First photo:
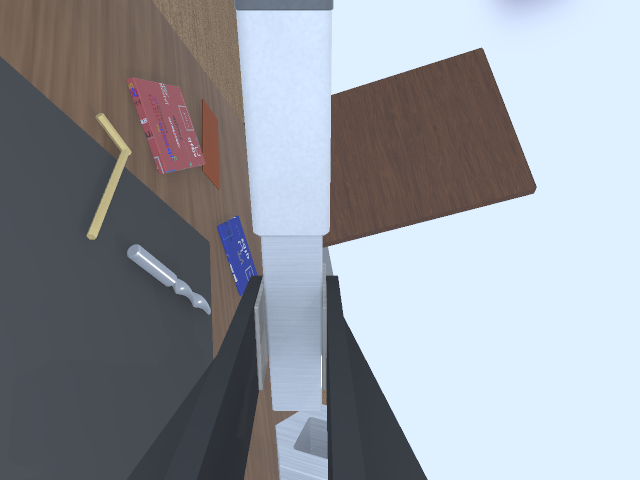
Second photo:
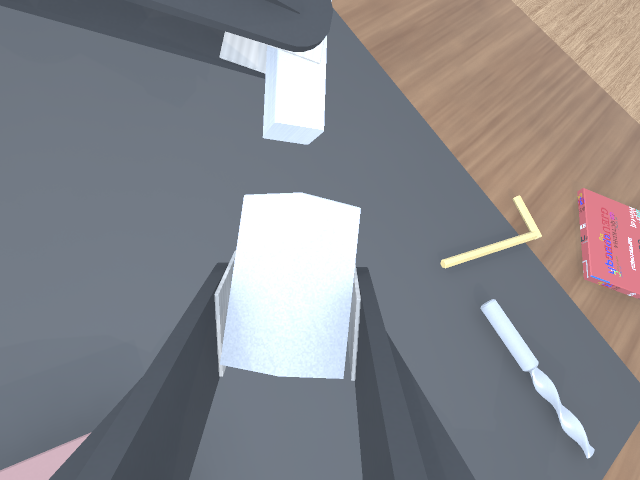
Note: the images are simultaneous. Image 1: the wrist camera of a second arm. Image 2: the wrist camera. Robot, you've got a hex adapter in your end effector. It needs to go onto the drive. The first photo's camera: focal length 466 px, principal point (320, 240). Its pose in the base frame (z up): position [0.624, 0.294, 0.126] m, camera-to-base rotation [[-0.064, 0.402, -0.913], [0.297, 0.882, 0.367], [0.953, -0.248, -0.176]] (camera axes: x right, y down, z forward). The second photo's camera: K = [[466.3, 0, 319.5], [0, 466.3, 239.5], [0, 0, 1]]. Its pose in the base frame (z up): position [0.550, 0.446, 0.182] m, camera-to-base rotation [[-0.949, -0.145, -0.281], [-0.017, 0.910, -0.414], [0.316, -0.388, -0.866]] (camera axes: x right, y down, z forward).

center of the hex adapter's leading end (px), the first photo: (322, 437)
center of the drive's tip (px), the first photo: (298, 391)
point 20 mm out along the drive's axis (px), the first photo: (299, 442)
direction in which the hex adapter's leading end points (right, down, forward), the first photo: [-0.02, -0.92, -0.39]
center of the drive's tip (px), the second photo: (292, 134)
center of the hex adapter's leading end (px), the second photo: (303, 208)
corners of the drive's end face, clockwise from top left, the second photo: (274, 122), (325, 130), (307, 144), (261, 138)
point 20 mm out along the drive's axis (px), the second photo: (289, 212)
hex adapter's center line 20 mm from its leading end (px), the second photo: (293, 293)
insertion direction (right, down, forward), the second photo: [0.03, -0.99, 0.11]
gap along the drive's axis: 19.8 mm
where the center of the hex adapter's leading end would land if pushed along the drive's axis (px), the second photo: (306, 127)
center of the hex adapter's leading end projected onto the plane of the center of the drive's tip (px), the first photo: (322, 387)
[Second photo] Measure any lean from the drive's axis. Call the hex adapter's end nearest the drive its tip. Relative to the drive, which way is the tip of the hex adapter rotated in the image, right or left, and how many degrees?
Right, 4.8 degrees
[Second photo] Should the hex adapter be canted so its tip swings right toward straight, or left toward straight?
Left
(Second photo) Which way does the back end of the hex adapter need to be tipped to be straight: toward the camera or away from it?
The back end needs to be tipped away from the camera.
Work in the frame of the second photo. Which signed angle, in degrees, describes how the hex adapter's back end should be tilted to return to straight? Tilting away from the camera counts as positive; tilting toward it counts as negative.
+2.6°
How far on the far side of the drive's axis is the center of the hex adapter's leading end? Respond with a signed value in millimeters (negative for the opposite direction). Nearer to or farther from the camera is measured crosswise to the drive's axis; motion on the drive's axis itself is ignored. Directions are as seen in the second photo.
-5.7
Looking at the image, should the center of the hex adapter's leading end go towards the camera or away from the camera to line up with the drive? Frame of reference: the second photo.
away
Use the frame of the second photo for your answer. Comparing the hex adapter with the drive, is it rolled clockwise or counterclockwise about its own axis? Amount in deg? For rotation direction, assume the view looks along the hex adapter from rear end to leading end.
20.6° counterclockwise
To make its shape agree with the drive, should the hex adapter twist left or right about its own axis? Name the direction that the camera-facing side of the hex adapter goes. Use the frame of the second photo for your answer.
right
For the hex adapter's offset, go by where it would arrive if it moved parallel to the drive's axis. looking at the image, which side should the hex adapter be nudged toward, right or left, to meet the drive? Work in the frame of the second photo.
left
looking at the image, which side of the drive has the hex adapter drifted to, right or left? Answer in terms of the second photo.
right
